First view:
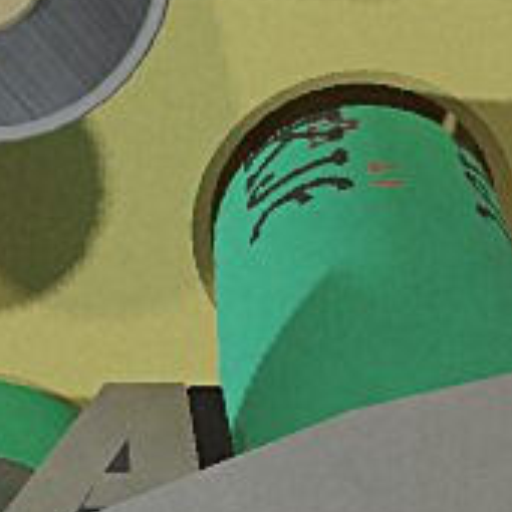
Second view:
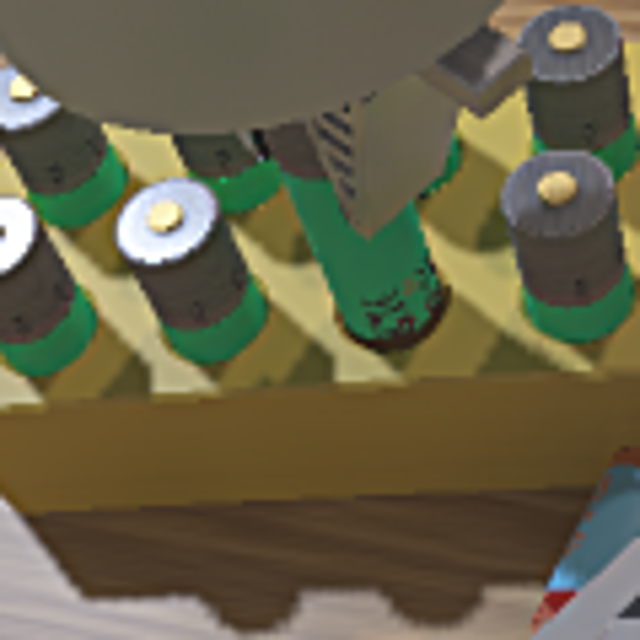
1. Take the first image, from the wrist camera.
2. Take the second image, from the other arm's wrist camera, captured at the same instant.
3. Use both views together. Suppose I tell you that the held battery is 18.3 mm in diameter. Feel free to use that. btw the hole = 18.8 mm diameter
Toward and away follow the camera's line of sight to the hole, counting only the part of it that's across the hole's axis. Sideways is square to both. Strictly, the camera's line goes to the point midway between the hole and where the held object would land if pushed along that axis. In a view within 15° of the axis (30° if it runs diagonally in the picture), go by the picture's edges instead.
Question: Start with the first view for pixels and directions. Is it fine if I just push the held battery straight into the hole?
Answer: Yes. It's lined up and straight, so slide it straight in.
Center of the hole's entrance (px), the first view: [353, 228]
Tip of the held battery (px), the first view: [356, 240]
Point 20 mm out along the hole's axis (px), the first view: [382, 364]
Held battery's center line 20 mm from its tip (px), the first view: [383, 383]
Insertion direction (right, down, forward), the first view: [0.05, -0.52, 0.85]
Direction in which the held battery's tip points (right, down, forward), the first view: [0.06, -0.53, 0.85]
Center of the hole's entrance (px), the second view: [392, 303]
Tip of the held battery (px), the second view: [390, 296]
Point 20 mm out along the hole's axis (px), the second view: [367, 235]
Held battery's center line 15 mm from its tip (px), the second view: [370, 246]
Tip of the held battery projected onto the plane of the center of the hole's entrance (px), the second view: [392, 303]
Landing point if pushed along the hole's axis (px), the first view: [353, 228]
